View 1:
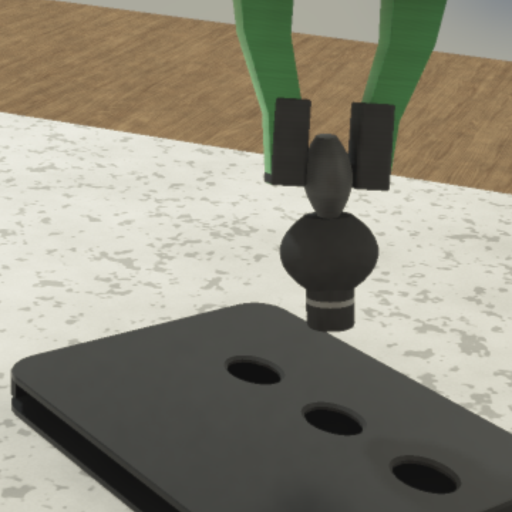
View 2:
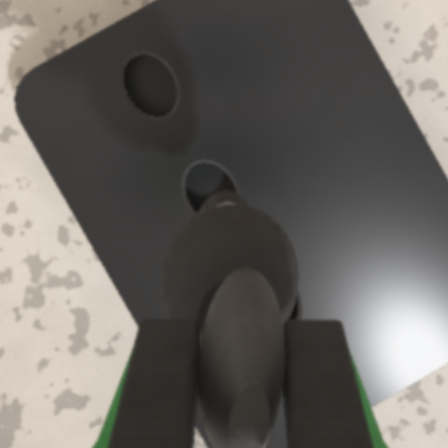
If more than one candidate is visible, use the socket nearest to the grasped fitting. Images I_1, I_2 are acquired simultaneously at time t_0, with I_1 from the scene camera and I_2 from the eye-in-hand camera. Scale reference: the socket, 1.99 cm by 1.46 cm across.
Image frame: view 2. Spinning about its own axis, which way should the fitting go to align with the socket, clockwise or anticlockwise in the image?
It should go anticlockwise.
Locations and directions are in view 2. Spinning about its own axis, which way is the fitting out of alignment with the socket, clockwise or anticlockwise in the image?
It's out clockwise.
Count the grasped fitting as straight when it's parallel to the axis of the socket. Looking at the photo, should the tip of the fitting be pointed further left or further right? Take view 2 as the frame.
It should be pointed further right.
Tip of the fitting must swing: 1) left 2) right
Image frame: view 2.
2
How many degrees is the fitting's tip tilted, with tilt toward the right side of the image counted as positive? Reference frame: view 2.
-4°
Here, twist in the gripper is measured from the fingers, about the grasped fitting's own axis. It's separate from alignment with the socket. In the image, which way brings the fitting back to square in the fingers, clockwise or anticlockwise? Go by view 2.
anticlockwise
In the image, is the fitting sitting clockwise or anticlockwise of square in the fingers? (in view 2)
clockwise
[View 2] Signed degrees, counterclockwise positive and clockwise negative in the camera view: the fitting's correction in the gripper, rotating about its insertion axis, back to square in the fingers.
6°
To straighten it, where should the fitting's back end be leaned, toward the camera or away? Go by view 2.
It should be leaned toward the camera.
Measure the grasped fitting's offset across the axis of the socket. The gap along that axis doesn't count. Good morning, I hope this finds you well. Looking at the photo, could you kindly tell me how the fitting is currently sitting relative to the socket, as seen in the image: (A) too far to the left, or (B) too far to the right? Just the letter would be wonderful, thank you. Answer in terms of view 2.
B
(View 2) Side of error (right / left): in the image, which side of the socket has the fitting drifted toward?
Right
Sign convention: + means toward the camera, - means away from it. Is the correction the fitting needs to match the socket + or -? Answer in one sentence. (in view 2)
The correction is -.
